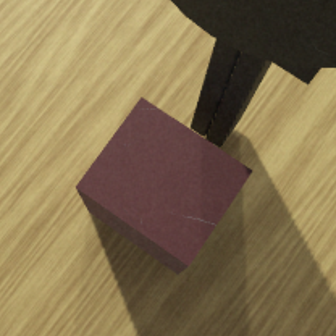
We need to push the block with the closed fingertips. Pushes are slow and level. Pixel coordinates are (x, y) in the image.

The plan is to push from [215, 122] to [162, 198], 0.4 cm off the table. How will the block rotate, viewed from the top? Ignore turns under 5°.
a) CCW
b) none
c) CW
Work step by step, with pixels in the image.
In the image, it goes mostly down.
The center of mass is at [161, 193]. Projected to the push's height, it's at [159, 203].
The push's line passes through the center of mass.
Pushing down, through the center of mass, slides it with almost no turn.
Answer: b
